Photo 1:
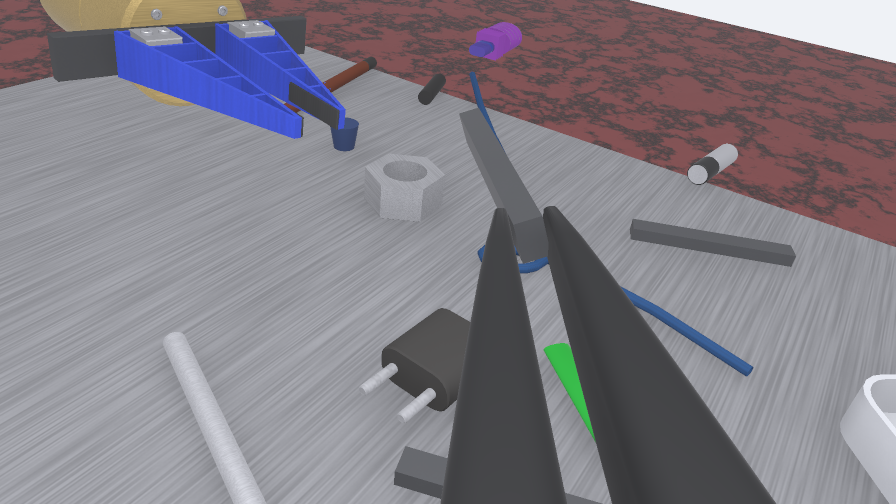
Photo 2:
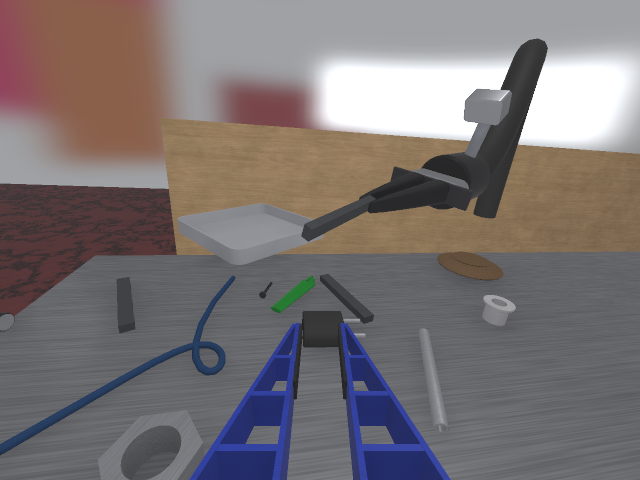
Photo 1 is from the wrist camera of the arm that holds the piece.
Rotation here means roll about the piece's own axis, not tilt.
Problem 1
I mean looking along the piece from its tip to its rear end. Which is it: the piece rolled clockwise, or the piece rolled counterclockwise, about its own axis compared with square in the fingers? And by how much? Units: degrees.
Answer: Clockwise, 13°
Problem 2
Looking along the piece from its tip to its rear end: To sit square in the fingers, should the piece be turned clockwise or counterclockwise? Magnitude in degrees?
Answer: Counterclockwise, 13°
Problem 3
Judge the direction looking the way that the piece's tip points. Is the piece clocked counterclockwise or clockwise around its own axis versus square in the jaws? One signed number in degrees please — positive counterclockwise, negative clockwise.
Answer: 13
